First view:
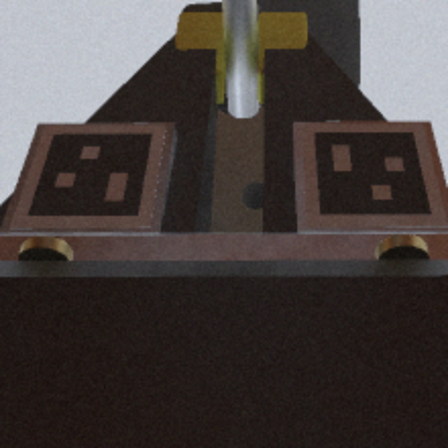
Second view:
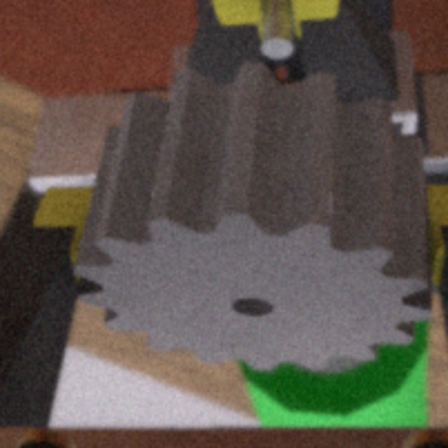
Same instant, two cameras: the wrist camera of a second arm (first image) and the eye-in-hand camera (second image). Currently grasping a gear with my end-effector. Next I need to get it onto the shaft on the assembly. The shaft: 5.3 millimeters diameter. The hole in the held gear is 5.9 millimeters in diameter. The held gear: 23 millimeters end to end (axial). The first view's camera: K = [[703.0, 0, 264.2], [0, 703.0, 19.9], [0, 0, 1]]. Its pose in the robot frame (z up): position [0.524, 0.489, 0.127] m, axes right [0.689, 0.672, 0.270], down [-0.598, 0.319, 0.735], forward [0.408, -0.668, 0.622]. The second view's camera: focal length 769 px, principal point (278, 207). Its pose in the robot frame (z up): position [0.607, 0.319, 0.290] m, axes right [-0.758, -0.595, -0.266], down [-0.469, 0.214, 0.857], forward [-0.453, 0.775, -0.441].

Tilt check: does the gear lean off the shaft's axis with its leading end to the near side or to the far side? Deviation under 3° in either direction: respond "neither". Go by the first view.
near side
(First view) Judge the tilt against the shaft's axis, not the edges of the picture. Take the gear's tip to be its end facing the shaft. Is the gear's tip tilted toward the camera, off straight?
Yes.
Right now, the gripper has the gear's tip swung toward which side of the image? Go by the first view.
Left
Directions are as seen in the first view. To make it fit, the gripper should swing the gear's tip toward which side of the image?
Right
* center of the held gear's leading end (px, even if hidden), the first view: (256, 195)
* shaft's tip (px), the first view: (243, 107)
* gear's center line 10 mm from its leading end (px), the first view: (259, 223)
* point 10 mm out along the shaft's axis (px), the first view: (245, 147)
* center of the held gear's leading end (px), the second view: (265, 172)
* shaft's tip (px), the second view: (277, 48)
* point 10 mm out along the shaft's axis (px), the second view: (276, 99)
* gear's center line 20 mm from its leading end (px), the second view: (254, 289)
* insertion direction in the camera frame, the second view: [0.00, -0.90, 0.44]
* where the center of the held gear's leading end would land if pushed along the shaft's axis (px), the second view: (266, 49)
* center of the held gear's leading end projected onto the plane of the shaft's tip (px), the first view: (253, 107)
